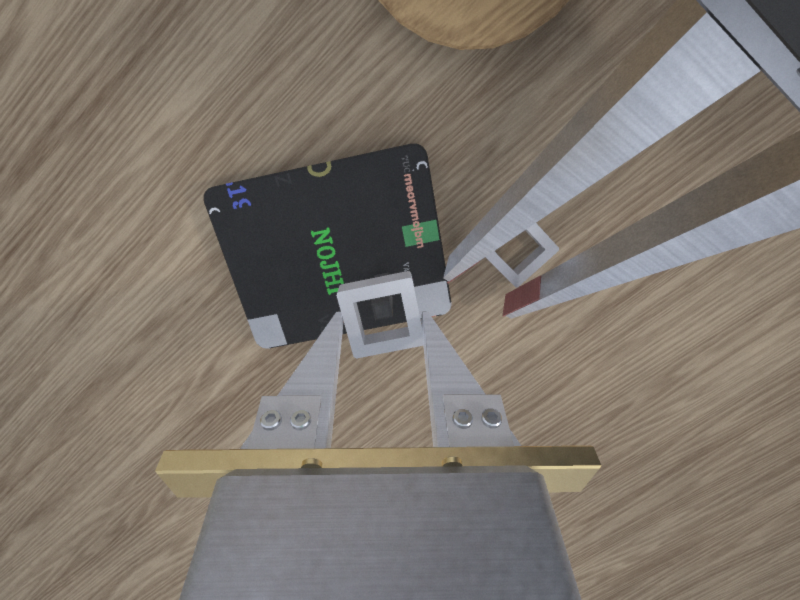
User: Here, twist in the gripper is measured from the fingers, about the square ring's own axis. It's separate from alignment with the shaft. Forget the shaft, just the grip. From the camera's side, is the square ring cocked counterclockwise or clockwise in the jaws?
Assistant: counterclockwise
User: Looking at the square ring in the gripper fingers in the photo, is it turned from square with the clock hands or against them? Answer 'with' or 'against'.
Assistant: against
